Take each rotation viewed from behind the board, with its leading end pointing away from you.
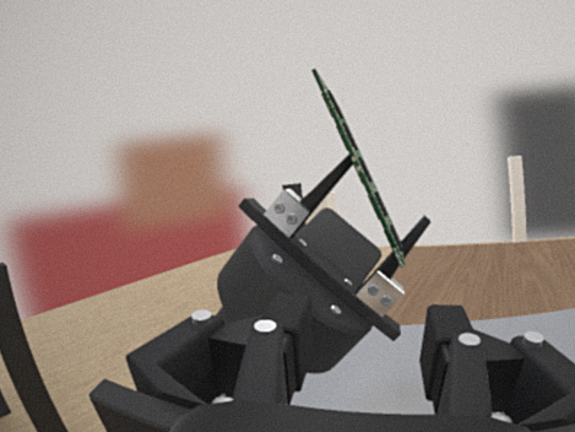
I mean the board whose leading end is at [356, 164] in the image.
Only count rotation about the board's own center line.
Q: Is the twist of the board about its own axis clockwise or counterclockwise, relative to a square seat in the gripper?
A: Counterclockwise

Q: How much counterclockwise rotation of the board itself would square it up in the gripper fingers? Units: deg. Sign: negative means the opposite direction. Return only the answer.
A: -24.6

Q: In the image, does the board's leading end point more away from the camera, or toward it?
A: Toward
